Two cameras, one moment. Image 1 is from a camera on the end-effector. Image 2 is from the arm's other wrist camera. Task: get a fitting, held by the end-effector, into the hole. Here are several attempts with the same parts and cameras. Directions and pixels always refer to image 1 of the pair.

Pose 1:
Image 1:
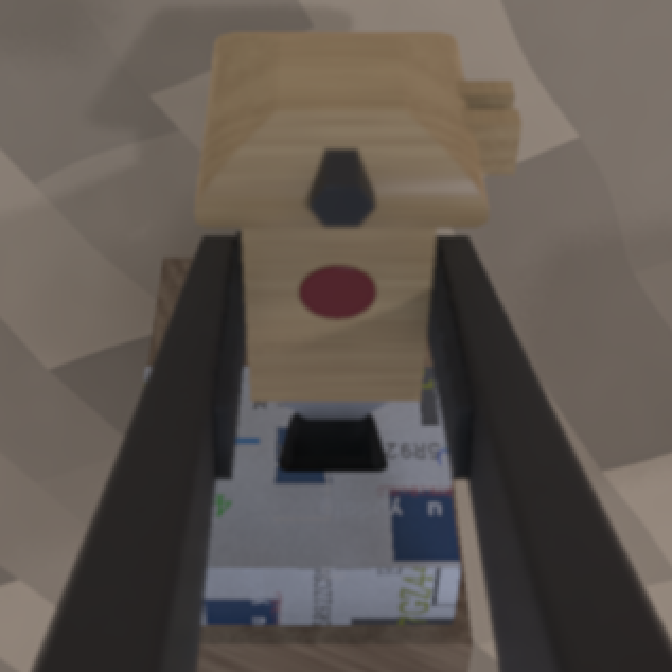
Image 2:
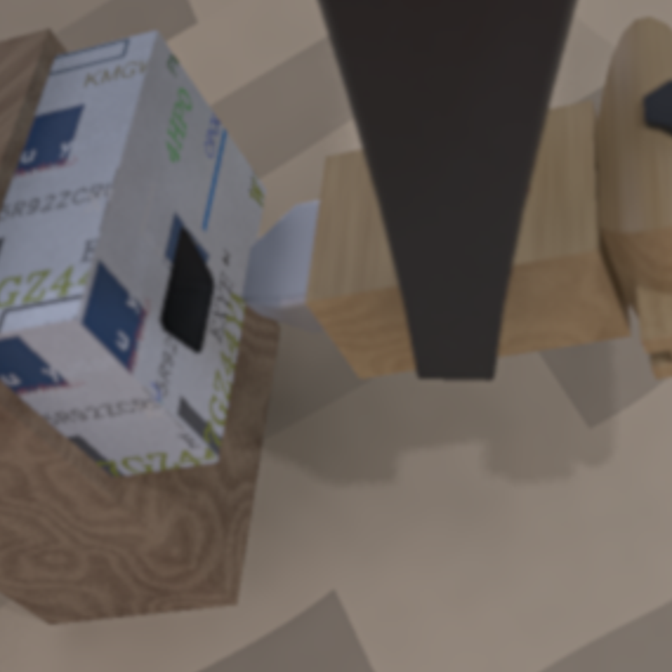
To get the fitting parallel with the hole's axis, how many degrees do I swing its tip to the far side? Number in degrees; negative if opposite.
0
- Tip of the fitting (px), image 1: (333, 402)

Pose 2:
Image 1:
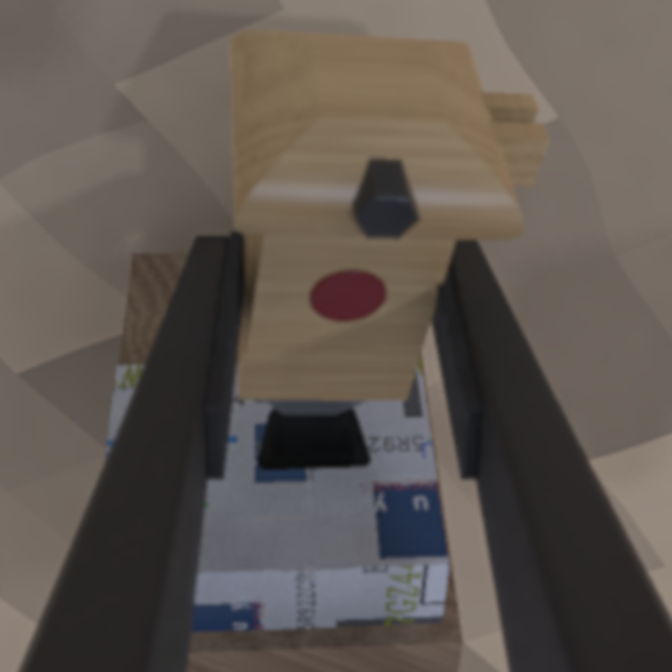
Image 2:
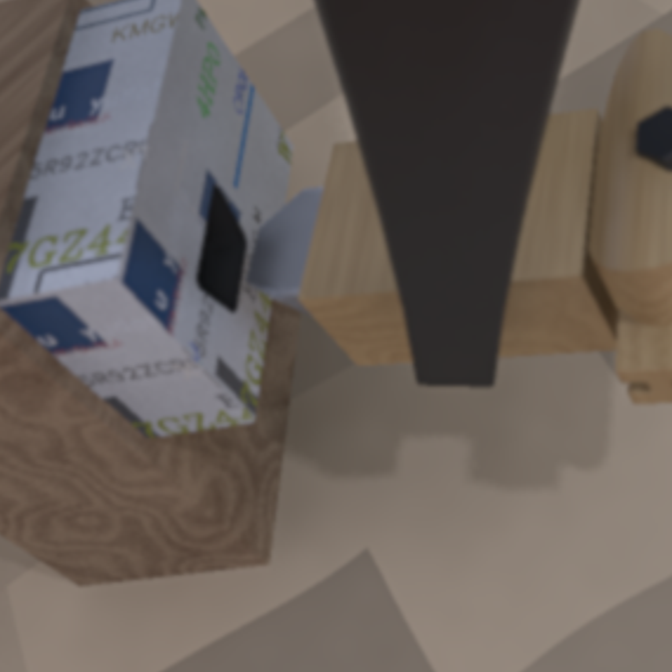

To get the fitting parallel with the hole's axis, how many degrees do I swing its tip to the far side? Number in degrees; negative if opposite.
-2
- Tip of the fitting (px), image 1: (307, 398)

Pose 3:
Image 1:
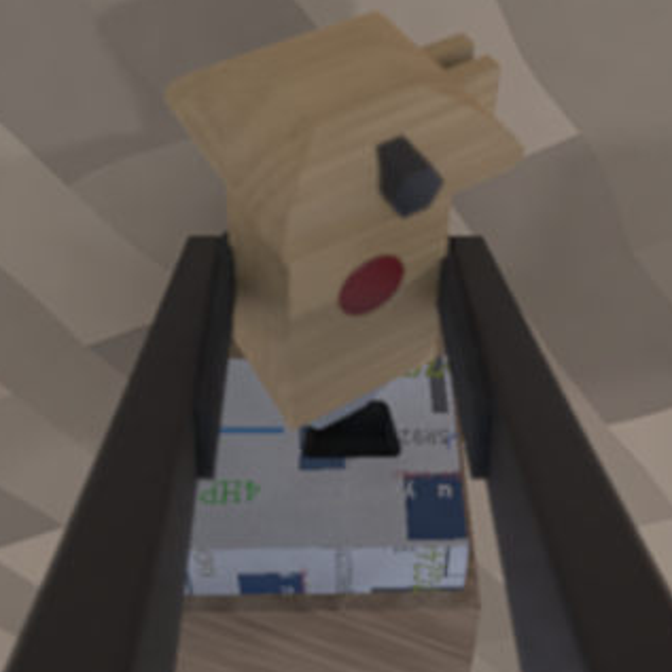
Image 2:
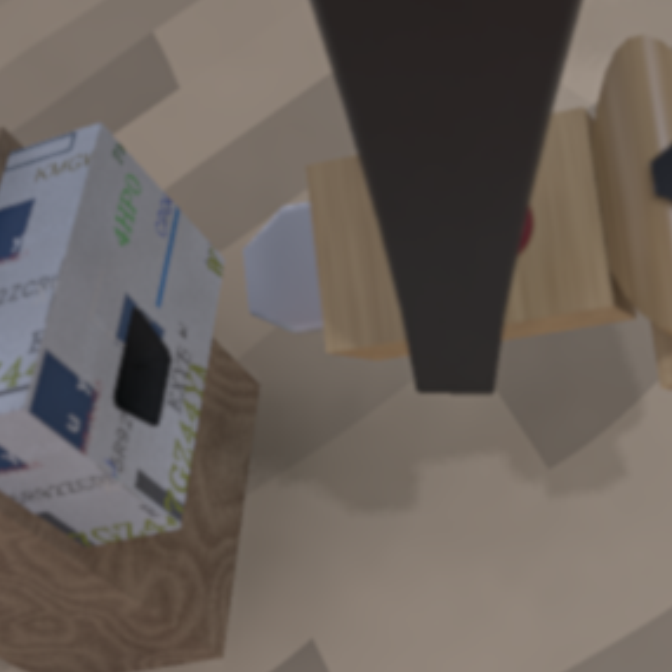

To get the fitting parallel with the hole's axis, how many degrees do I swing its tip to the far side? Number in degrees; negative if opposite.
4
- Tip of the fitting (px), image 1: (333, 402)

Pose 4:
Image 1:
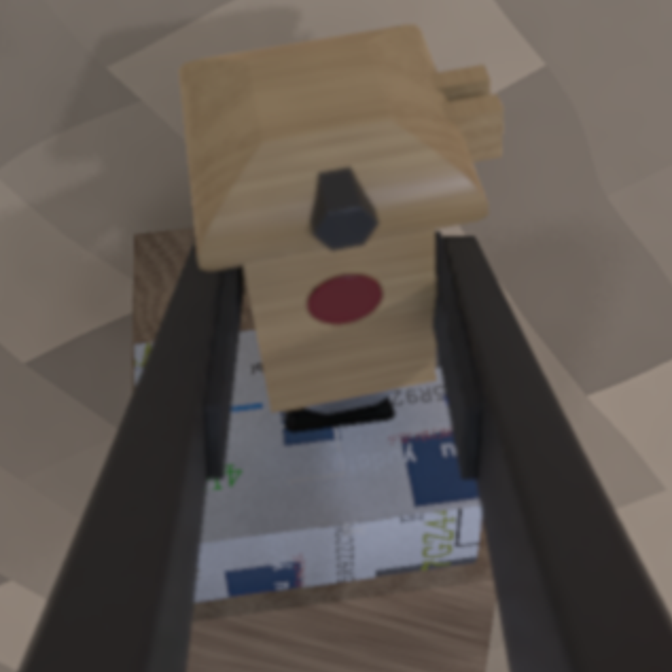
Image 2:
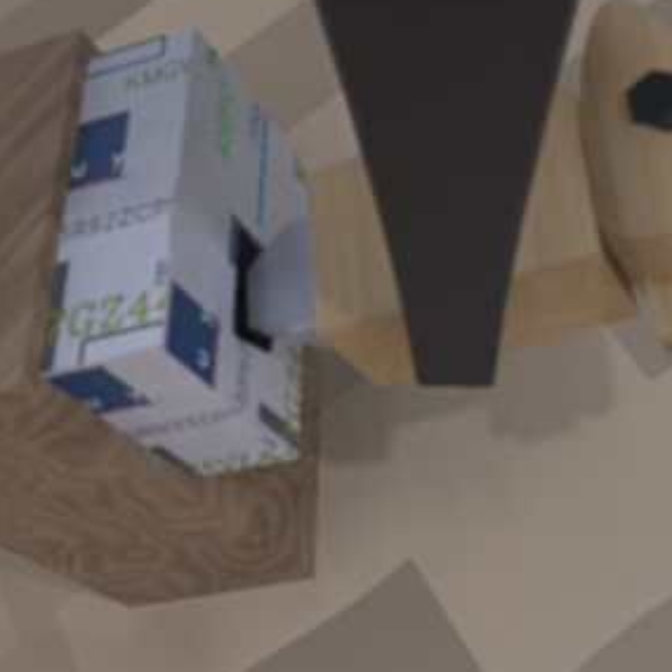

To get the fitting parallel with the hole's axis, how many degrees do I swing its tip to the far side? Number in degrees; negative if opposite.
-2
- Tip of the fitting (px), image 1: (347, 392)

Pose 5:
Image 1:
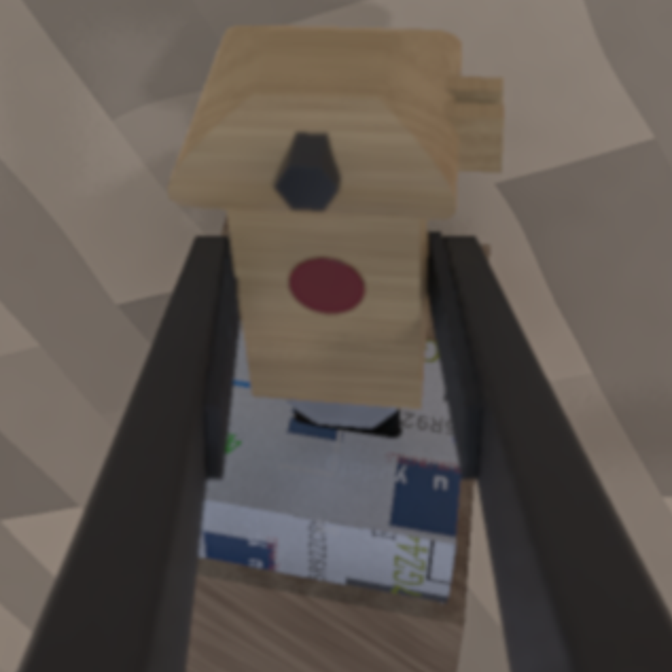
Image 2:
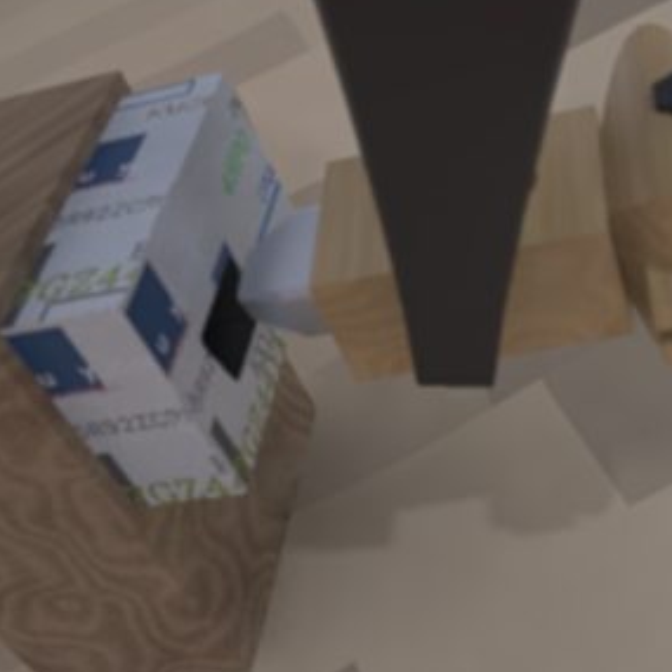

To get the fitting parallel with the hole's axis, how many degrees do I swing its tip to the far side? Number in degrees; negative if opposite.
3
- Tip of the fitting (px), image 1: (346, 409)

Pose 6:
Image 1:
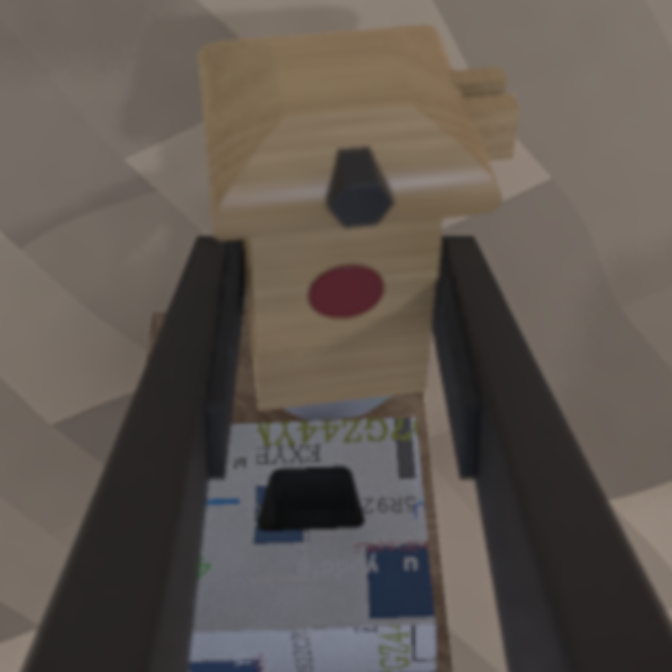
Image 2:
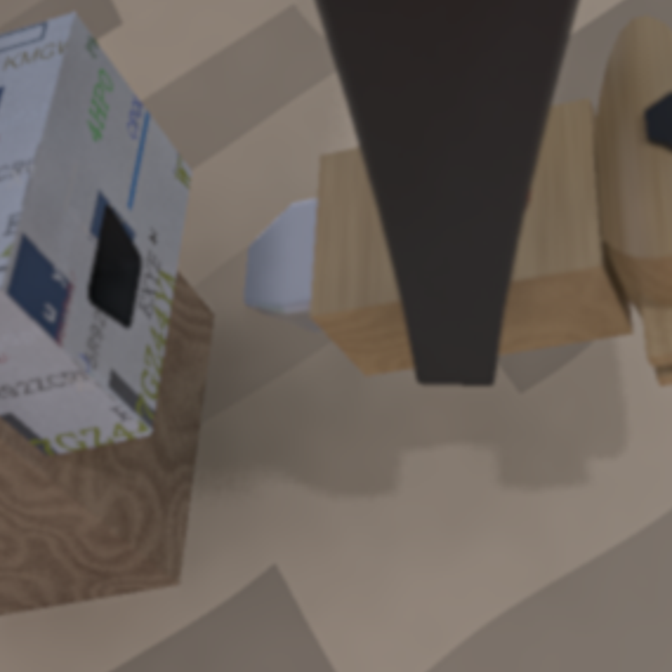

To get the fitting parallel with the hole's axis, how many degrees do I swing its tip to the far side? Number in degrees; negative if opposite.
-1
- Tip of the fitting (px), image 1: (332, 402)
